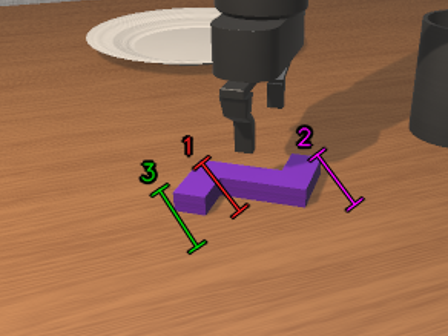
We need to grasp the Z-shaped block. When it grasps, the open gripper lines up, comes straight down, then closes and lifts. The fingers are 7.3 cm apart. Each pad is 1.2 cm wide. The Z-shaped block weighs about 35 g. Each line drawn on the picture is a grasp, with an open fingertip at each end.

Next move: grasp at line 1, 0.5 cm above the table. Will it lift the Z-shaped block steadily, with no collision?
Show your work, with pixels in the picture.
Open fingertips: [201, 162] and [239, 211]
Way in: clear.
The fingers overlap it by 0.9 cm from their tips.
Width at the pads: 3.7 cm
Once gripped, the pads press on it about 20° from head-on.
Weight: about 35 g
Center of mass: [251, 182], 2.5 cm horizontally from the middle of where it's gripped
The pads can hold that.
Answer: Yes
